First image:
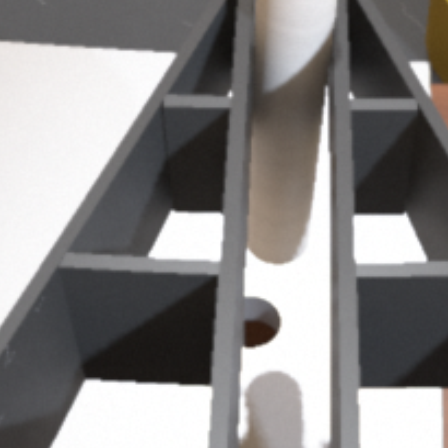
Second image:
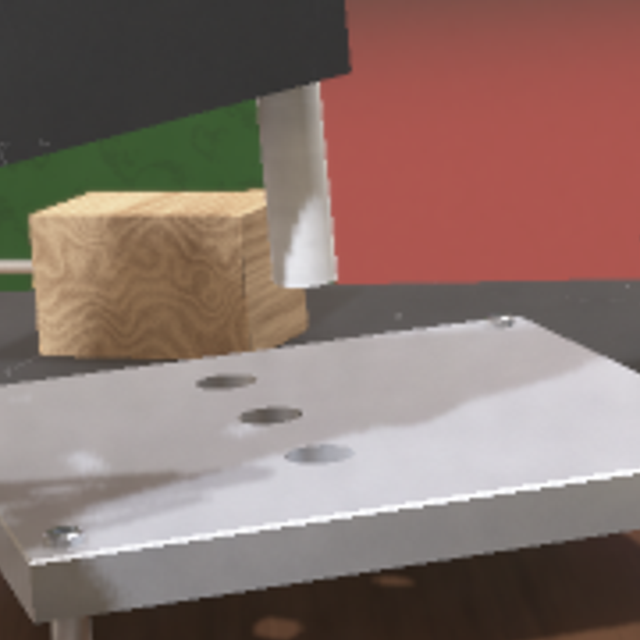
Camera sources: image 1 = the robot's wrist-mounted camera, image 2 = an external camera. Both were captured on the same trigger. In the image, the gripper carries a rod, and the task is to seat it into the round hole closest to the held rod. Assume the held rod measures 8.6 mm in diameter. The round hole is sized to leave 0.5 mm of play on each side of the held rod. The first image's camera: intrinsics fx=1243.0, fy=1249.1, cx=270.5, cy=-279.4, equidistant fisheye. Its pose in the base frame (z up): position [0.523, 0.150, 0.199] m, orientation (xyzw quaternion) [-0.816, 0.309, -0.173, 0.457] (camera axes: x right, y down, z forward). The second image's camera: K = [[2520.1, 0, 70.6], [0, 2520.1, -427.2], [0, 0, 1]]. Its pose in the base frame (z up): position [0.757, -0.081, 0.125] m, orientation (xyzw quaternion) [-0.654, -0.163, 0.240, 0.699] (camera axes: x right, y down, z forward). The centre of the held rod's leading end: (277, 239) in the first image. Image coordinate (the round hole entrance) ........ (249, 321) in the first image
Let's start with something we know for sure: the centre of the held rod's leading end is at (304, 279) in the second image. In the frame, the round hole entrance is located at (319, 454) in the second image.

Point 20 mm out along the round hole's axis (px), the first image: (248, 248)
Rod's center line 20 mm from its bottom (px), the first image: (284, 148)
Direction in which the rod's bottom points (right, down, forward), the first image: [-0.04, 0.84, 0.53]
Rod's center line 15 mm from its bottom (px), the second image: (294, 167)
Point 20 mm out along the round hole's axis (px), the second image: (305, 303)
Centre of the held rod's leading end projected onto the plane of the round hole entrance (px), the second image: (321, 462)
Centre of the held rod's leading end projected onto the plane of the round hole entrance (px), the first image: (276, 328)
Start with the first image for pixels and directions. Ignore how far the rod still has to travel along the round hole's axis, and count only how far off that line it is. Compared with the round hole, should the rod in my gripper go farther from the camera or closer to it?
It should go farther from the camera.
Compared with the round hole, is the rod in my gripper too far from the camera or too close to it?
It's too close to the camera.
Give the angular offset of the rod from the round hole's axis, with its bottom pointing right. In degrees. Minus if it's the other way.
-2.4
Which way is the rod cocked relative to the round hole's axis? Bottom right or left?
Left
